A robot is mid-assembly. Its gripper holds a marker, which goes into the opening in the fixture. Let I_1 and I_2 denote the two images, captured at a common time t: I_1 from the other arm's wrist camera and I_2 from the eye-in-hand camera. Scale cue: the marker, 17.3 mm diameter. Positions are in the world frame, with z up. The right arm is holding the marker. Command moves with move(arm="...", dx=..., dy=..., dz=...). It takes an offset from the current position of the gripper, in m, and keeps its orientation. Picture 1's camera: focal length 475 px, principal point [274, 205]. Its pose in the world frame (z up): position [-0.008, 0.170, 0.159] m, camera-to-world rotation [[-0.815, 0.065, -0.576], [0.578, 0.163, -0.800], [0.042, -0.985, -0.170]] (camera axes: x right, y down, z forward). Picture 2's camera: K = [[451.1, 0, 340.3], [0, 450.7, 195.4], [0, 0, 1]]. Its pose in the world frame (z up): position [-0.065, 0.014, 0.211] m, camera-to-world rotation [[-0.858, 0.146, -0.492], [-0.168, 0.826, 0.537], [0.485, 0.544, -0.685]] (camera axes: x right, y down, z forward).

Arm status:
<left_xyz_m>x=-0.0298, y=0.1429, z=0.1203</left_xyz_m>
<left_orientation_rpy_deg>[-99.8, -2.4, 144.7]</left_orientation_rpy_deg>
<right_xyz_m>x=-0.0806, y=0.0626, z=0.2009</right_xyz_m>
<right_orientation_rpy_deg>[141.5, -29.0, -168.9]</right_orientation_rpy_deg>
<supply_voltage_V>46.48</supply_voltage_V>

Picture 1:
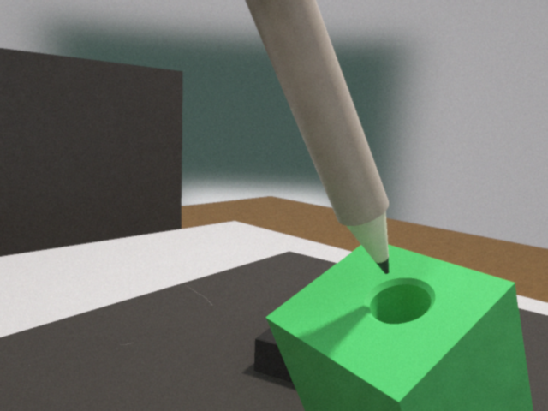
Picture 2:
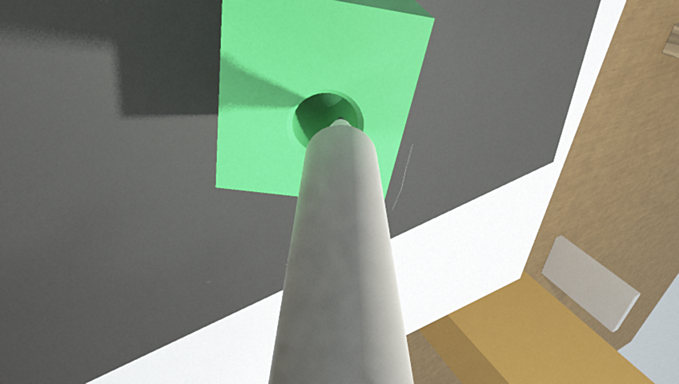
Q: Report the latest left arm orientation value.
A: [-99.8, -2.4, 144.7]
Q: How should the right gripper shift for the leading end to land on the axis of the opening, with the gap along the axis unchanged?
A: move(arm="right", dx=0.0030, dy=0.0059, dz=-0.0014)
